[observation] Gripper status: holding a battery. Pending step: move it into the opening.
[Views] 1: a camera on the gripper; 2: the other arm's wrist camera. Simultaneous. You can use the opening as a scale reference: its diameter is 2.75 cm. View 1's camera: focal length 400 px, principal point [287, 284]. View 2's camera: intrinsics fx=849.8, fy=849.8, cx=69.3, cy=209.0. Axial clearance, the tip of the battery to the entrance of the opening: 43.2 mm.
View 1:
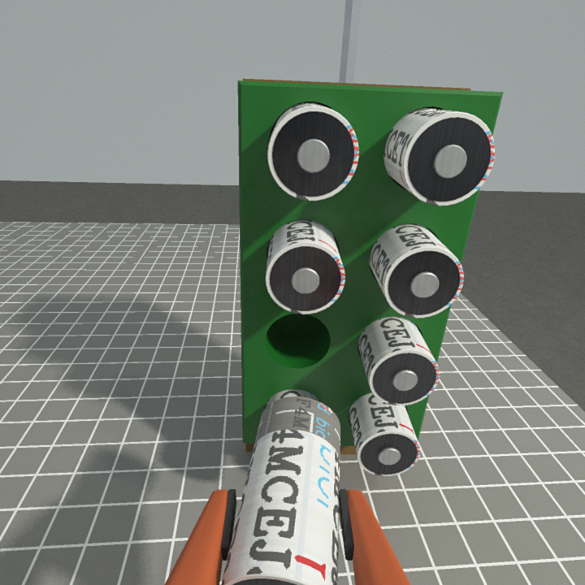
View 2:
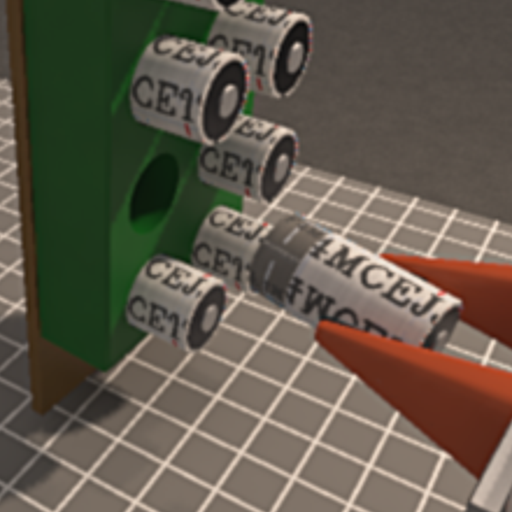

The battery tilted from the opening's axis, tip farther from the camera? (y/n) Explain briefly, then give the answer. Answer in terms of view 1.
Tip at [300, 424]
30 mm back along its center line: [288, 516]
If it were straight, that would be at [303, 512]
The difference has a component of 5.2 px farther from the camera
At about 2.53 px/mm, that's 5.2 / 2.53 = 2.1 mm
Its rear end leans asin(2.1 / 30) = 4° that way, so its tip points closer to the camera
Final answer: No
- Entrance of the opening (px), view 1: [297, 341]
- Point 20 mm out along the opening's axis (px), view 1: [299, 371]
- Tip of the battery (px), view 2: [275, 252]
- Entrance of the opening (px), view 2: [154, 194]
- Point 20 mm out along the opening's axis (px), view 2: [208, 215]
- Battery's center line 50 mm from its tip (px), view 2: [434, 345]
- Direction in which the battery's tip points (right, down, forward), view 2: [-0.67, -0.45, 0.59]
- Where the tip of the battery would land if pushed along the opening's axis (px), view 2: [154, 203]
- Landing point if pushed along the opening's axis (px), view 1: [297, 348]

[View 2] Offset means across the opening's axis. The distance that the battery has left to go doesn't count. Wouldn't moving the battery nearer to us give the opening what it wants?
Yes
